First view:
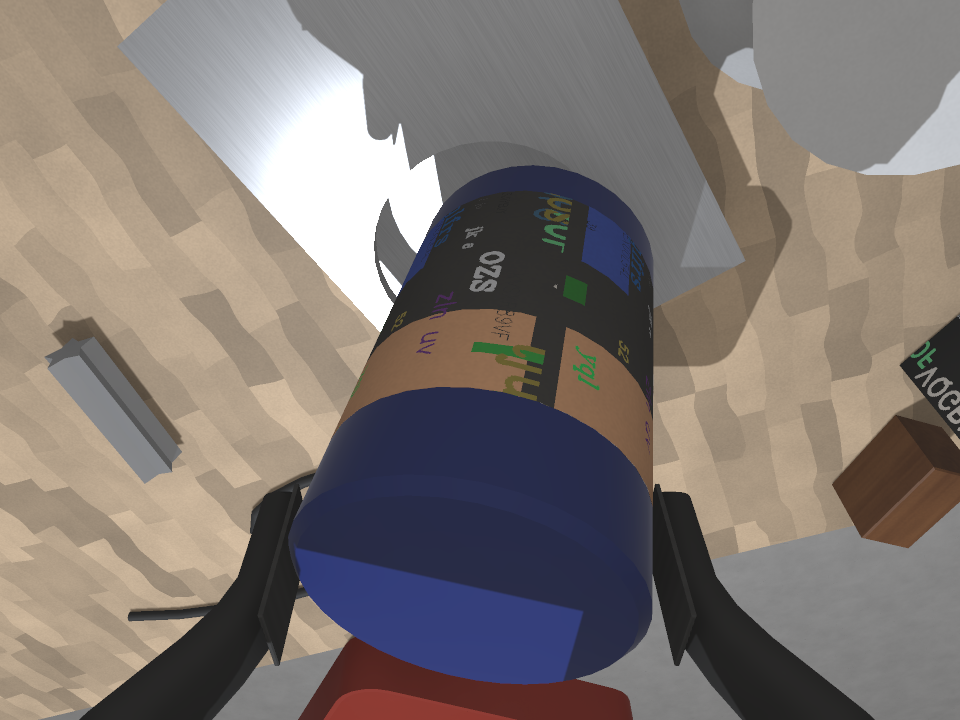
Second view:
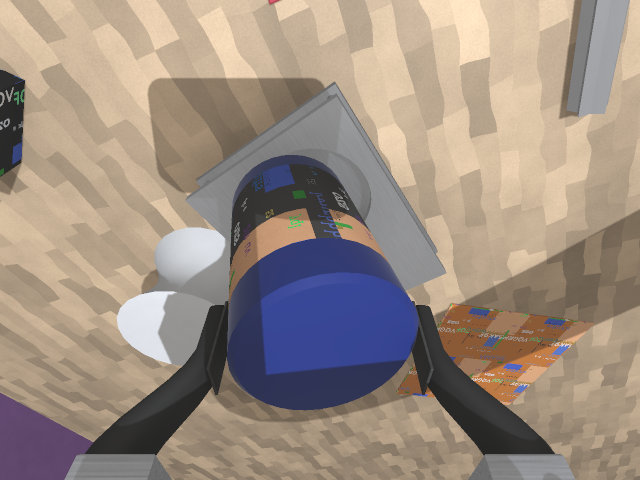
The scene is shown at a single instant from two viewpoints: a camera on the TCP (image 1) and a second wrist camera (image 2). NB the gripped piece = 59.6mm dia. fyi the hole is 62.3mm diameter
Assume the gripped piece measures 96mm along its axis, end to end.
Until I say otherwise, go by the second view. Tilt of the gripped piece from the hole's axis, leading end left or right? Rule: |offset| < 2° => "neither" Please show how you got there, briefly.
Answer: Leading end at (290, 208)
50 mm back along its center line: (304, 264)
If it were straight, that would be at (282, 274)
The difference has a component of 21.8 px right
At about 2.42 px/mm, that's 21.8 / 2.42 = 9.0 mm
Its rear end leans asin(9.0 / 50) = 10° that way, so its leading end points left
Answer: left

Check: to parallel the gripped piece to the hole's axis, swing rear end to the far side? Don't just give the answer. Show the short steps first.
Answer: Leading end at (290, 208)
50 mm back along its center line: (304, 264)
If it were straight, that would be at (282, 274)
The difference has a component of 9.4 px to the near side
At about 1.77 px/mm, that's 9.4 / 1.77 = 5.3 mm
Its rear end leans asin(5.3 / 50) = 6° that way, so its leading end points to the far side
Answer: yes

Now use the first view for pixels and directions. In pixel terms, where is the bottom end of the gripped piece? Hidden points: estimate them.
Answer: (536, 268)

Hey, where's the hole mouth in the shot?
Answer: (489, 256)

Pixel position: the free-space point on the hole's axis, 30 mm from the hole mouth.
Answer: (491, 317)

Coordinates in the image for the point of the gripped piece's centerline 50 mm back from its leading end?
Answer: (506, 401)

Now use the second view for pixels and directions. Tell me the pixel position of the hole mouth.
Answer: (313, 202)

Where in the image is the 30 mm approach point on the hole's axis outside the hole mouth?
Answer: (312, 236)

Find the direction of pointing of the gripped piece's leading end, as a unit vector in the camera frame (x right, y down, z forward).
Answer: [-0.19, -0.53, 0.82]

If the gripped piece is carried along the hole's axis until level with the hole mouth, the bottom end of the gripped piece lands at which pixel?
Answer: (290, 202)

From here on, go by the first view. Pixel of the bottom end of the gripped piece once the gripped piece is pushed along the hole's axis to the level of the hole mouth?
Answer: (535, 257)
